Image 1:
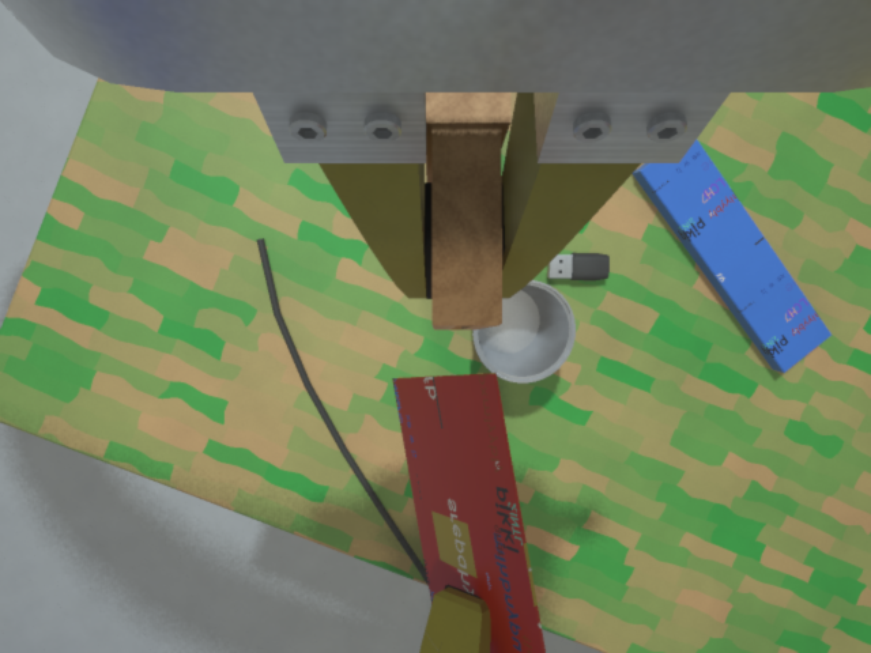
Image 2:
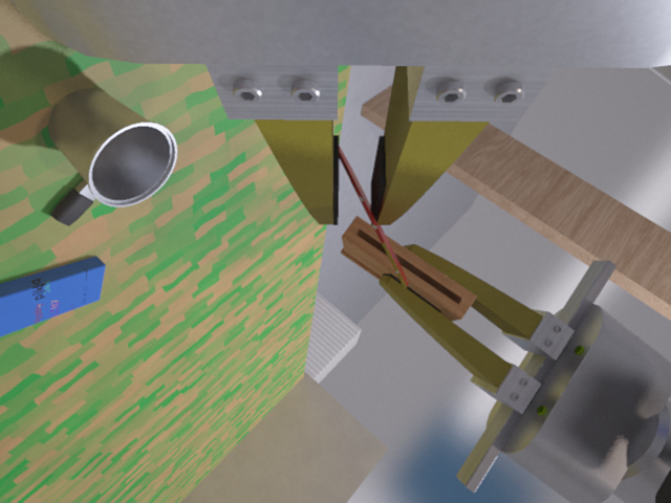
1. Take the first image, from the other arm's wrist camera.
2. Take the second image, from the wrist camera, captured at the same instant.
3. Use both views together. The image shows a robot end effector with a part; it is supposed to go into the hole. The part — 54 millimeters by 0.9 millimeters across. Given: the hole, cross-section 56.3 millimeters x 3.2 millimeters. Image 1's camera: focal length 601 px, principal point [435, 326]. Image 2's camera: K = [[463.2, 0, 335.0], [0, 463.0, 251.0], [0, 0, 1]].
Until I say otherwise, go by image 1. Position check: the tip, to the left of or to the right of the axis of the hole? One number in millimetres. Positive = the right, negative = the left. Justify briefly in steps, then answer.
Tip at [436, 375], hole at [459, 328]
Gap along the axis ≈ 12.3 mm
Pushed straight in, it lands at [436, 329]
Its miss has a component of 22.8 px to the left
Scale that way ≈ 4.04 px/mm
Offset = 22.8 / 4.04 = 5.6 mm
Answer: -5.6
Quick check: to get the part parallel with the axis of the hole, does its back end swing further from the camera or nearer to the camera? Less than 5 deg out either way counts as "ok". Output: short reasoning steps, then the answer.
If it were straight, the part would be seen about 94° from end-on
It's seen about 94° from end-on
Its back end leans 94 - 94 = 0°
Answer: ok
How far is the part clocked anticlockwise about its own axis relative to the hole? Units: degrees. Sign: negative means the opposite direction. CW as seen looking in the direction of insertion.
-29
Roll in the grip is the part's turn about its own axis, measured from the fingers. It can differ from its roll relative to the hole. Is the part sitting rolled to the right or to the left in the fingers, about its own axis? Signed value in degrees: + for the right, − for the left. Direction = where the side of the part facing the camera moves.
-27
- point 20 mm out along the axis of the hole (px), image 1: [459, 414]
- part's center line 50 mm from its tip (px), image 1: [469, 563]
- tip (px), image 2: [379, 225]
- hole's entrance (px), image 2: [407, 265]
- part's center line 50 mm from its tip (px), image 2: [369, 210]
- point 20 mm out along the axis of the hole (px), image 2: [412, 258]
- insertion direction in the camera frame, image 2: [0.06, 0.19, 0.98]
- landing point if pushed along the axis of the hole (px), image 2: [378, 232]
